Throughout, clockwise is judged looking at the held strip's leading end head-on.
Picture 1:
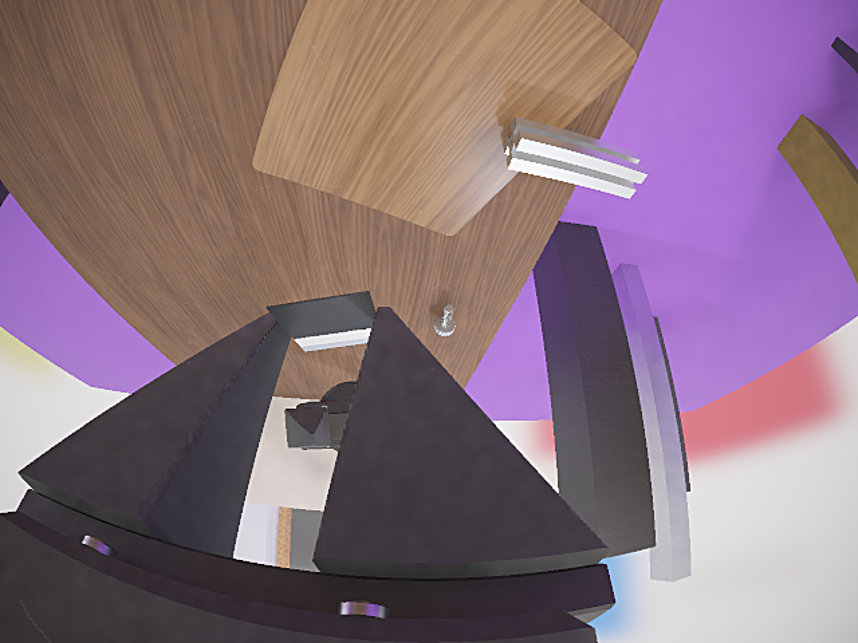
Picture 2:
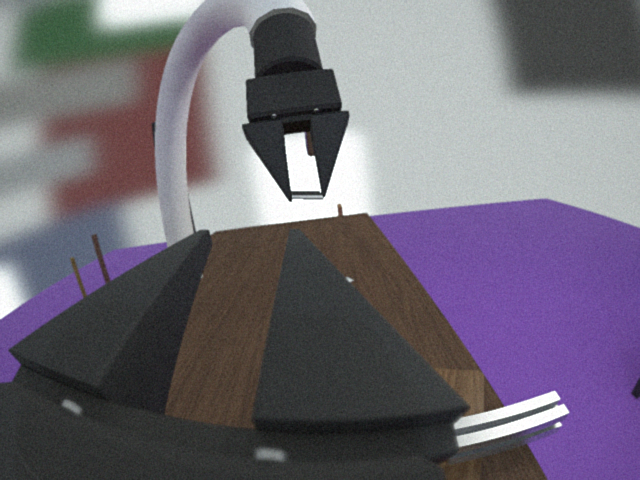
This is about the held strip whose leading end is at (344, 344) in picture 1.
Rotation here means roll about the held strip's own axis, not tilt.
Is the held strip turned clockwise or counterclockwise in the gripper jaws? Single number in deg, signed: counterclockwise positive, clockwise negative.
-9
